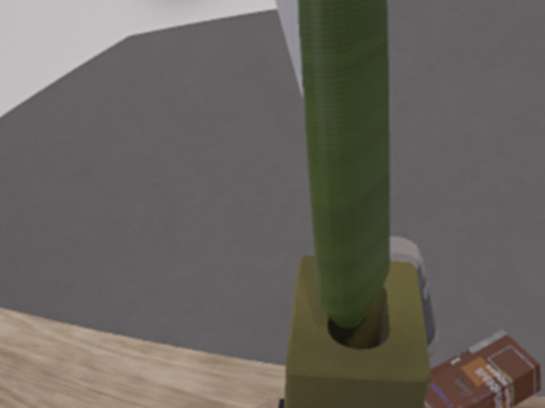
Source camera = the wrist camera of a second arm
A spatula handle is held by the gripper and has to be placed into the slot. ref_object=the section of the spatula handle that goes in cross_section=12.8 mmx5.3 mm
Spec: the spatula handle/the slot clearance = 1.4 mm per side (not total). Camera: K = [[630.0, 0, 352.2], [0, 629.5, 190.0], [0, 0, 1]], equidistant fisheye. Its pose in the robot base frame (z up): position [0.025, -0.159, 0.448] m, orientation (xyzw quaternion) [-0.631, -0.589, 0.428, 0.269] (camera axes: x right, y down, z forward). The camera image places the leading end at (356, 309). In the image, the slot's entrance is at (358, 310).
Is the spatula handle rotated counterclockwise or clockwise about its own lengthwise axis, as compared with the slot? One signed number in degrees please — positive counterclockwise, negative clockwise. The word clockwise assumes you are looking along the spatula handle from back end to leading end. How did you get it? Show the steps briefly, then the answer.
Across its leading end, its midline runs from (345, 306) to (367, 312)
Matched to the slot, that would run from (343, 309) to (368, 309)
So it's rolled about 28° clockwise
Answer: -28

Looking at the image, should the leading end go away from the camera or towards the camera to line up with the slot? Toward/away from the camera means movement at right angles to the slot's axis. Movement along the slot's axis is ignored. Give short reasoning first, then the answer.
Leading end at (356, 309), slot at (358, 310)
Gap along the axis ≈ 2.2 mm
Pushed straight in, it lands at (354, 322)
Its miss has a component of 12.6 px towards the camera
Scale that way ≈ 4.85 px/mm
Offset = 12.6 / 4.85 = 2.6 mm
Answer: away

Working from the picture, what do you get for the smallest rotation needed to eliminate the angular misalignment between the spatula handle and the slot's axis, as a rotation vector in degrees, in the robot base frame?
[-6, 0, 0]

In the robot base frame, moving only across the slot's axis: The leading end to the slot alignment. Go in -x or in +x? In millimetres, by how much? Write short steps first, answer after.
Move right ≈ 0.3 mm, along [0.02, 0.95, -0.30]
Move away from the camera ≈ 2.6 mm, along [-1.00, 0.00, -0.06]
x: 0.3 × 0.02 + 2.6 × -1.0 = -2.6 mm
Answer: 2.6 mm -x

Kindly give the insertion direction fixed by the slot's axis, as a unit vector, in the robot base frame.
[0.05, -0.30, -0.95]

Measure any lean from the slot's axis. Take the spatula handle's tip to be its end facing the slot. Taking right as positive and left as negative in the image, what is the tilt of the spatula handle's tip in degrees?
6°

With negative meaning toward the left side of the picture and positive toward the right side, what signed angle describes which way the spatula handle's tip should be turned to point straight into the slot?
-6°

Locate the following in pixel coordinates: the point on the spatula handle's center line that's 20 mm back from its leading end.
(351, 166)

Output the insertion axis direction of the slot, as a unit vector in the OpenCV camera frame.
[-0.08, 0.88, 0.47]

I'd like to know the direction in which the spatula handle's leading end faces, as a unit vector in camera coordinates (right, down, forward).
[0.03, 0.88, 0.47]
